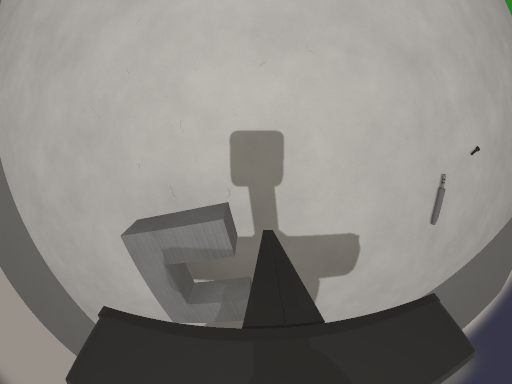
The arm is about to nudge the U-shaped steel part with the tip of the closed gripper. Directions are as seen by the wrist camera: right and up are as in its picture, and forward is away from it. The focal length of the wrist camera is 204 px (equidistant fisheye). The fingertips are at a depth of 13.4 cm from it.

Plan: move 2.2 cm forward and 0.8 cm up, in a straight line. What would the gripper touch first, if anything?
The table

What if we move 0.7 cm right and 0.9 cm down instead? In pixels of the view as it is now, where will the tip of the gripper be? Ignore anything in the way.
[278, 246]
